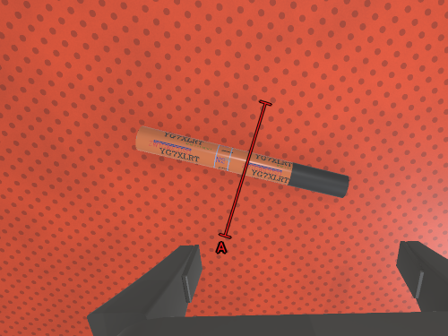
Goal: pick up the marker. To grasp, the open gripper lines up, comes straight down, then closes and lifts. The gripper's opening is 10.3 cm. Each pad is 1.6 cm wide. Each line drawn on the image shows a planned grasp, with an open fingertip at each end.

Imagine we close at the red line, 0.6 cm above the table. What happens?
It's held firmly, and lifts cleanly.
